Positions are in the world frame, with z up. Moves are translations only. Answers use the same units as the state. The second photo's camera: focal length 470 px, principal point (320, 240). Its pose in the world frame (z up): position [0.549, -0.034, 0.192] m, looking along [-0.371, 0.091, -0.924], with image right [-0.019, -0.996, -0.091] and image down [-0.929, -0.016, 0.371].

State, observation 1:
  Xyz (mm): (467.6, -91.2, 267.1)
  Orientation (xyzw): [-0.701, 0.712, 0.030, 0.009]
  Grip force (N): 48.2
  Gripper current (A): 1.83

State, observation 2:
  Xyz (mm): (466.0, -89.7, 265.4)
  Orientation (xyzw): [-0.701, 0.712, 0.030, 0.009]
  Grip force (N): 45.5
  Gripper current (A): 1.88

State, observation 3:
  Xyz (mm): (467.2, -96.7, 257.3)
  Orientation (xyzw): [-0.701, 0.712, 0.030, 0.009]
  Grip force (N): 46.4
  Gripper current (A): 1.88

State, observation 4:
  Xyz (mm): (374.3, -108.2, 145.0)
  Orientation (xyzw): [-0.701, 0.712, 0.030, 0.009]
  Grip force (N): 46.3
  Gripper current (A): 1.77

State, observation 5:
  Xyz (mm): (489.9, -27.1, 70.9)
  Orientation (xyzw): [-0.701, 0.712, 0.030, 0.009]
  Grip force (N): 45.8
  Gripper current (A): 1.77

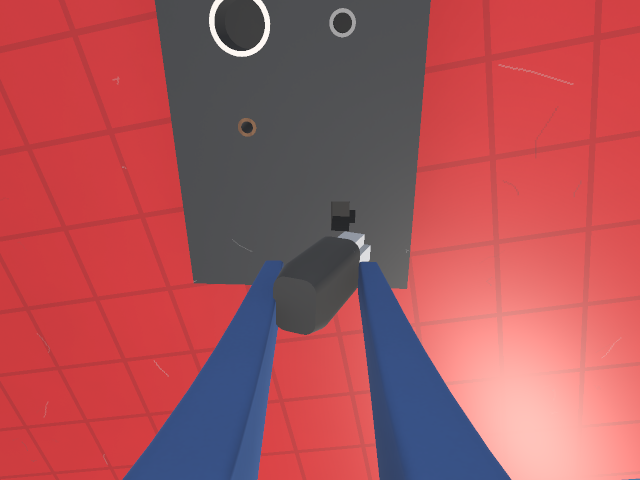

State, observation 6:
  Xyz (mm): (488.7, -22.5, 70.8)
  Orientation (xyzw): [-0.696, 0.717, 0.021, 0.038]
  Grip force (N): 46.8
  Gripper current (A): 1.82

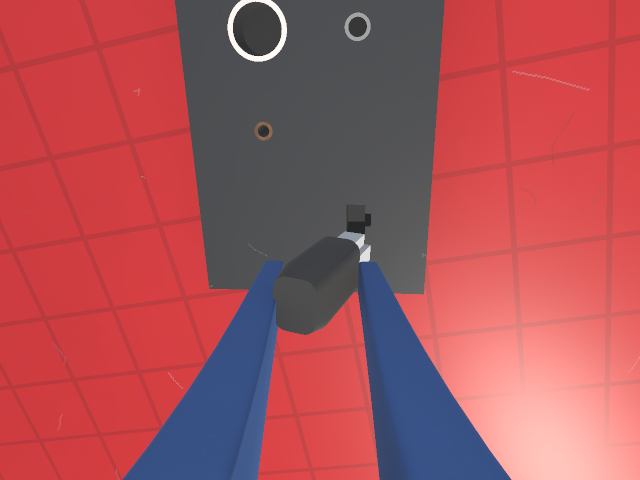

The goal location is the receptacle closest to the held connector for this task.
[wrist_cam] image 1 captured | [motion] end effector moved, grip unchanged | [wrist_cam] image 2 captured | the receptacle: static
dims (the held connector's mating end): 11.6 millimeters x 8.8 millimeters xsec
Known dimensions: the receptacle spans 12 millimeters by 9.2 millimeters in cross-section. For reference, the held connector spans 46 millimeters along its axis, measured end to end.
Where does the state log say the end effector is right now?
(488.7, -22.5, 70.8)

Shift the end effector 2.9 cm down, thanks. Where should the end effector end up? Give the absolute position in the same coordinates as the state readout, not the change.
(488.7, -22.5, 41.8)
